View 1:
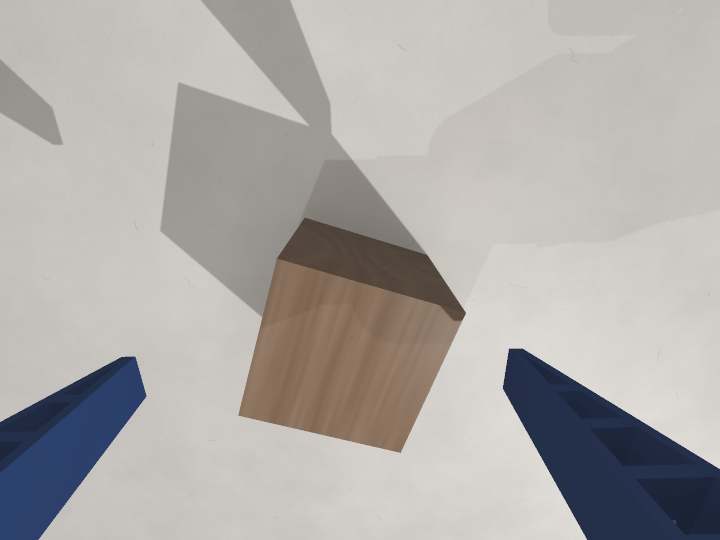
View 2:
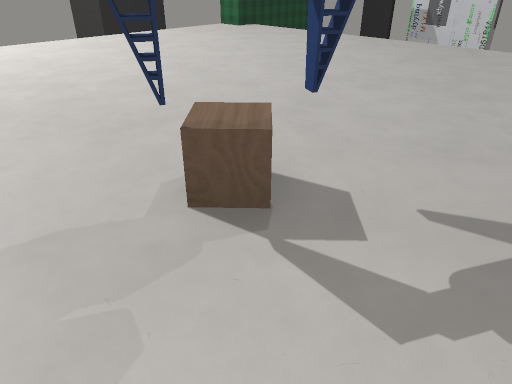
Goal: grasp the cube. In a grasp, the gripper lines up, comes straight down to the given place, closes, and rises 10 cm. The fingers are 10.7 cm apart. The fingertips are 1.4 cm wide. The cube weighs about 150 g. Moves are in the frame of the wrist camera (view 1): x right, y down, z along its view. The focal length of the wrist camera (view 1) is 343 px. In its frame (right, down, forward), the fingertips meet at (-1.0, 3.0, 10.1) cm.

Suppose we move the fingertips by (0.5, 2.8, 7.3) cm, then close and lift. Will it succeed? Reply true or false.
false

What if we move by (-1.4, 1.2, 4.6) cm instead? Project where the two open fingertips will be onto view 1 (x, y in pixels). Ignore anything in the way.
(178, 371) and (428, 366)

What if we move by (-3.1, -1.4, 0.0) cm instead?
(35, 329) and (400, 321)
